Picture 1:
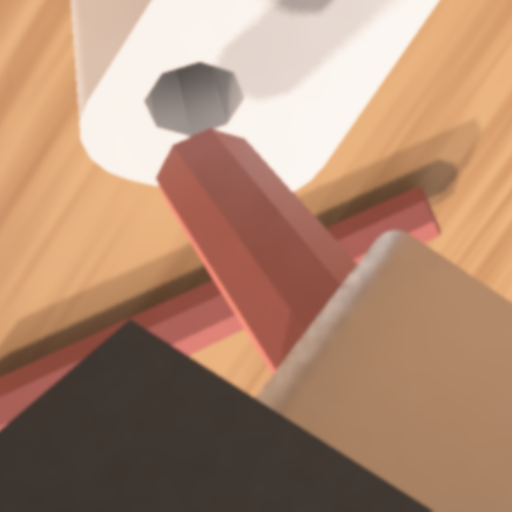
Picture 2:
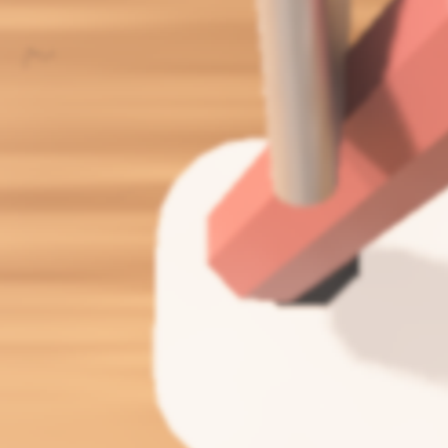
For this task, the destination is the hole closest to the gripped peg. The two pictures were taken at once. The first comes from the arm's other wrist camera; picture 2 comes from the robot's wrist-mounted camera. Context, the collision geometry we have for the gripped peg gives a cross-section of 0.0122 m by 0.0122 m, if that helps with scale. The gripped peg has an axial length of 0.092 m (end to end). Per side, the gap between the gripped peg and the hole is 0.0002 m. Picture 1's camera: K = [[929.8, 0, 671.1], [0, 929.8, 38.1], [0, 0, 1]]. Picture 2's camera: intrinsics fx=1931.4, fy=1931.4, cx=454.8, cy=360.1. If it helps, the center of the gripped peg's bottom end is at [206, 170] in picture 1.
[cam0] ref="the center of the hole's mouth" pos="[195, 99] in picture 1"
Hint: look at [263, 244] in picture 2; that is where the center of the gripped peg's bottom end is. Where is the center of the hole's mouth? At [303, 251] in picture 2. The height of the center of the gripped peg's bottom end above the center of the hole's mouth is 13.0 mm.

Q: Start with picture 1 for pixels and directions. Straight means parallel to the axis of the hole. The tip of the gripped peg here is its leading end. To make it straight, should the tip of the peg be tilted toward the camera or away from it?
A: The tip should be tilted 13.4° toward the camera.
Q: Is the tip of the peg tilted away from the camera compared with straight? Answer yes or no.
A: yes
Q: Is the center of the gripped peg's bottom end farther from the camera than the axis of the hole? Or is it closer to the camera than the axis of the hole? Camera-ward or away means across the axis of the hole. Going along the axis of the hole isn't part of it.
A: farther
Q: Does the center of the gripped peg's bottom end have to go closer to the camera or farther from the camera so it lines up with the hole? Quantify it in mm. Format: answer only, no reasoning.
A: closer, 3.2 mm
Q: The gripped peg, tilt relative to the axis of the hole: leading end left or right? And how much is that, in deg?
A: left, 9.6°
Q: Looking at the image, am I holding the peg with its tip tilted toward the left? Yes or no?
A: Yes
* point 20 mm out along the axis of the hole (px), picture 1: [215, 183]
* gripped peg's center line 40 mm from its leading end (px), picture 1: [306, 305]
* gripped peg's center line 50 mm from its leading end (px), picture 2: [380, 137]
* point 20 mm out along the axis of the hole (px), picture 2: [286, 218]
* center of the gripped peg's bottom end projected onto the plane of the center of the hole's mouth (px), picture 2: [275, 264]
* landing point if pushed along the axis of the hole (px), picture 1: [194, 118]
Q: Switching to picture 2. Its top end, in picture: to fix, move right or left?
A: left
